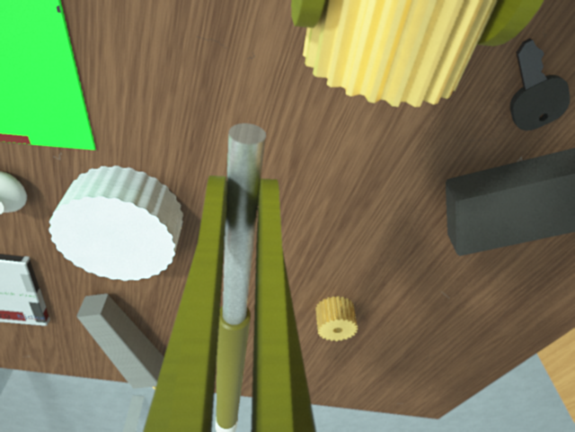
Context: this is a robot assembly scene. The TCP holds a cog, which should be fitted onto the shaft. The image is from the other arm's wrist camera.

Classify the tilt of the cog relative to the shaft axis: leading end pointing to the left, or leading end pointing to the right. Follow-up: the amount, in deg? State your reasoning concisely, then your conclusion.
Leading end at [379, 65]
10 mm back along its center line: [397, 2]
If it were straight, that would be at [398, 2]
The difference has a component of 0.8 px to the left
At about 6.48 px/mm, that's 0.8 / 6.48 = 0.1 mm
Its back end leans asin(0.1 / 10) = 1° that way, so its leading end points to the right
Answer: 1° right
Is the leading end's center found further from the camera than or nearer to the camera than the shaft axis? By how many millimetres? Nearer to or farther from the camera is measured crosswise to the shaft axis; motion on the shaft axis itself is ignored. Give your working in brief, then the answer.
Leading end at [379, 65], shaft at [247, 133]
Gap along the axis ≈ 11.8 mm
Pushed straight on, it lands at [361, 124]
Its miss has a component of 30.7 px further from the camera
Scale that way ≈ 2.9 px/mm
Offset = 30.7 / 2.9 = 10.6 mm
Answer: 10.6 mm further
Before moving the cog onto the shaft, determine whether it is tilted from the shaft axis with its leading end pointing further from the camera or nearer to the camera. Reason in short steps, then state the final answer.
If it were straight, the cog would be seen about 69° from end-on
It's seen about 67° from end-on
Its back end leans 69 - 67 = 2° nearer to the camera, so its leading end points further from the camera
Answer: Further
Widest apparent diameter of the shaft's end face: 37 px
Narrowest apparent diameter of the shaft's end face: 21 px
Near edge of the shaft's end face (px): [243, 143]
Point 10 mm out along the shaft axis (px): [251, 79]
